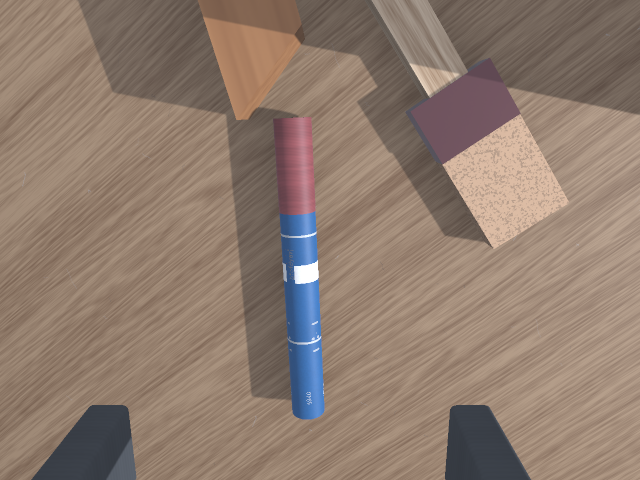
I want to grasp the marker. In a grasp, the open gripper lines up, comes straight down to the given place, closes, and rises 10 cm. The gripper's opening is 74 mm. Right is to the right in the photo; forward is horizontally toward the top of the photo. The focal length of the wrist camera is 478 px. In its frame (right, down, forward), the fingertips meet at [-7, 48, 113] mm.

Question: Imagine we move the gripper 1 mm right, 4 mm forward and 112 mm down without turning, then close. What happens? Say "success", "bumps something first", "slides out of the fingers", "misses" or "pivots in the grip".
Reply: success

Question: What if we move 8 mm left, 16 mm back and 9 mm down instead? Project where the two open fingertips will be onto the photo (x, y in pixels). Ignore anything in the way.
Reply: [120, 470] and [401, 470]

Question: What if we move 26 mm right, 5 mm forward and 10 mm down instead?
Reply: [247, 399] and [538, 399]

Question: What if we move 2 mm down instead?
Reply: [137, 436] and [444, 436]

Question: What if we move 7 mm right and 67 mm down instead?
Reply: [219, 323] and [418, 323]

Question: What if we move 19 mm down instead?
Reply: [159, 397] and [429, 397]

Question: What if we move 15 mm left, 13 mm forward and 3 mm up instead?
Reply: [55, 402] and [386, 403]
